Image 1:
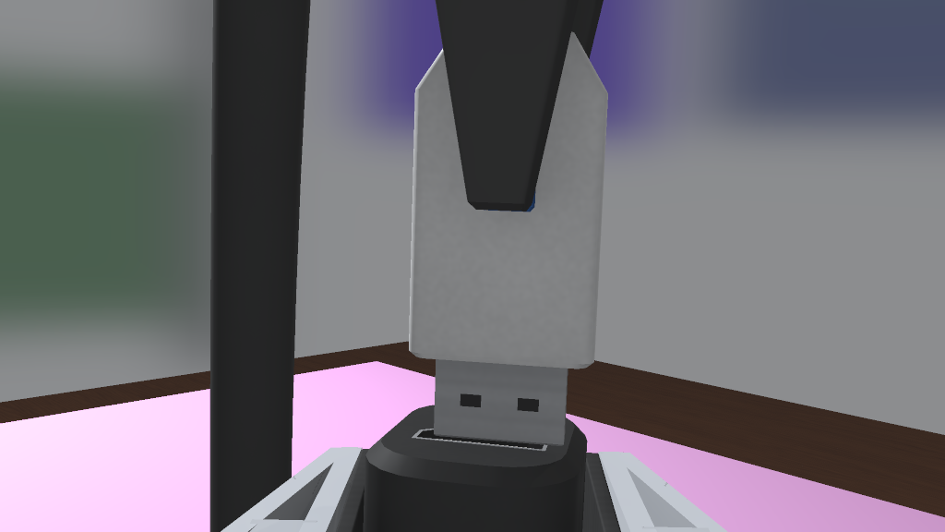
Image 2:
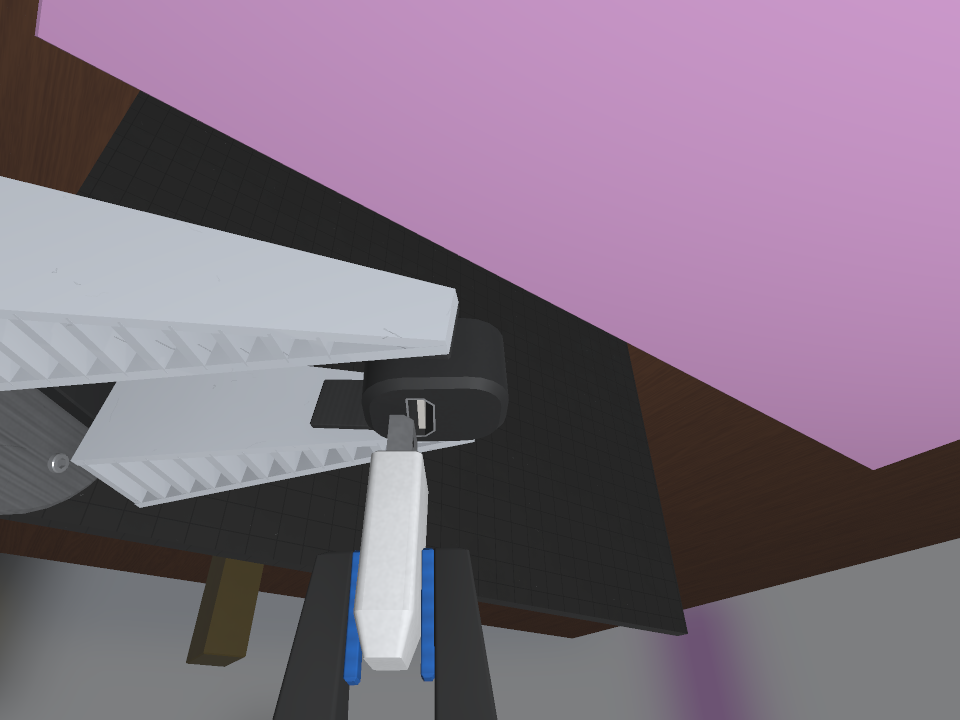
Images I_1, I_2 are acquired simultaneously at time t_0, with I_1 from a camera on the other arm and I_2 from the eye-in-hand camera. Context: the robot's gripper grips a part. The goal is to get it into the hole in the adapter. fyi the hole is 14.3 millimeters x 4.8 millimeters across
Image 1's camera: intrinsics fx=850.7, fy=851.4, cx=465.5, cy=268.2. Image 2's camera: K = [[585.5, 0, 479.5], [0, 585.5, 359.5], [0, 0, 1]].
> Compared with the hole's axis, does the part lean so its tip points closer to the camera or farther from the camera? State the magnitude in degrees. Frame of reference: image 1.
farther, 2.6°
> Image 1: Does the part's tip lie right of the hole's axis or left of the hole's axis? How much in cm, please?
right, 0.2 cm
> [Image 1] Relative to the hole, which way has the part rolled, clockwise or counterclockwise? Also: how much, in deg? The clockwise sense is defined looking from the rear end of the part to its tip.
counterclockwise, 2.4°
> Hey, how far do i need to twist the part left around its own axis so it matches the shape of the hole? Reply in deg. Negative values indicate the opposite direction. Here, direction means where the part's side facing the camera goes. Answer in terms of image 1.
2.4
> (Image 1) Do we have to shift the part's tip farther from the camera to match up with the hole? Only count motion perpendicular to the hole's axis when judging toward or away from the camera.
yes
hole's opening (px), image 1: (482,438)
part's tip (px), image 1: (500,435)
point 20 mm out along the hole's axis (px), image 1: (489,263)
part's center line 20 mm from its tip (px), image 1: (507,253)
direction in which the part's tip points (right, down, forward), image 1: [-0.03, 0.99, 0.12]
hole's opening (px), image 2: (421,418)
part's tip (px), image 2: (404,431)
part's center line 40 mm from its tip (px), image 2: (388,645)
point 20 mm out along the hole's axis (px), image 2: (420,513)
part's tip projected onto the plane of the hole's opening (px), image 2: (405,425)
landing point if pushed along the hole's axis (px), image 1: (499,448)
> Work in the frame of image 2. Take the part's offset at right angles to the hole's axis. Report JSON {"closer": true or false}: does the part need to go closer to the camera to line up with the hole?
{"closer": true}
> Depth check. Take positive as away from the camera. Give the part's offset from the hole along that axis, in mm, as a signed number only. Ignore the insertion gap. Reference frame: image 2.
+3
